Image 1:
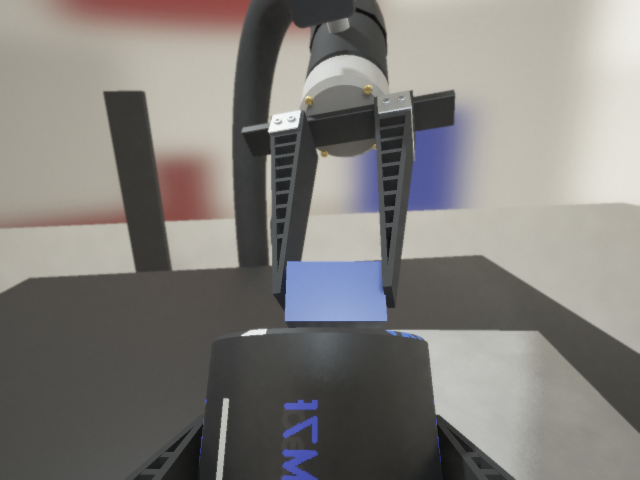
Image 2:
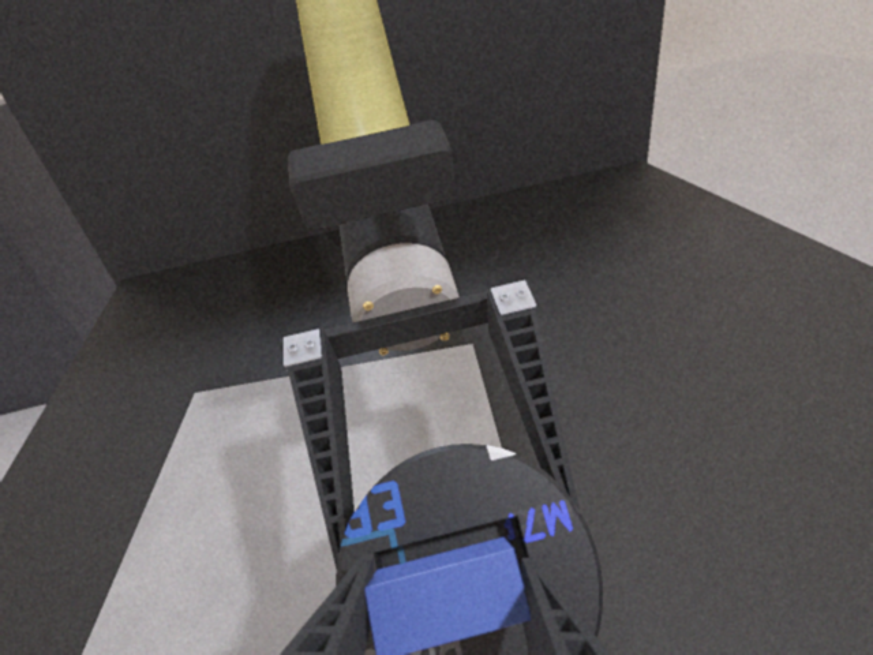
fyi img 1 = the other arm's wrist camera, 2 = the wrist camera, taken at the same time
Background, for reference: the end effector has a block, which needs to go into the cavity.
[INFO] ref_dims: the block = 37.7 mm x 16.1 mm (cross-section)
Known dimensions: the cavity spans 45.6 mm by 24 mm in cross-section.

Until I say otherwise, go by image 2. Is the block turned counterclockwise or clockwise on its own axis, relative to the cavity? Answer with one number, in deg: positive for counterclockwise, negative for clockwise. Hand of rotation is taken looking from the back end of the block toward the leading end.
0
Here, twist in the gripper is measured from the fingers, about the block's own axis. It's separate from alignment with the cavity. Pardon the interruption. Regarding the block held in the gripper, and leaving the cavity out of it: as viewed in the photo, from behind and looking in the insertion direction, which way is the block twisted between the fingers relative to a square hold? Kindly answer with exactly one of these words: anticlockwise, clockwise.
anticlockwise
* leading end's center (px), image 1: (335, 324)
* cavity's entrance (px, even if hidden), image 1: (328, 341)
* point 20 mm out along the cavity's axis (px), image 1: (328, 289)
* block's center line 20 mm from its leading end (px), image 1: (334, 275)
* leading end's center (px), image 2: (447, 583)
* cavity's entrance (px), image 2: (455, 575)
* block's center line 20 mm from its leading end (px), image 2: (447, 600)
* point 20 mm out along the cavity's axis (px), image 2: (456, 590)
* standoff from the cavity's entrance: 6 mm
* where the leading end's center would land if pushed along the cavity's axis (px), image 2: (447, 578)
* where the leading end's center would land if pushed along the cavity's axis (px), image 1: (335, 341)
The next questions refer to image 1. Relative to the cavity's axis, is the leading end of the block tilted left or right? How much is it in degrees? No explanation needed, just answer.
0°
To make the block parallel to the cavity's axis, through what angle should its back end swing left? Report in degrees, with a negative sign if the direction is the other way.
0
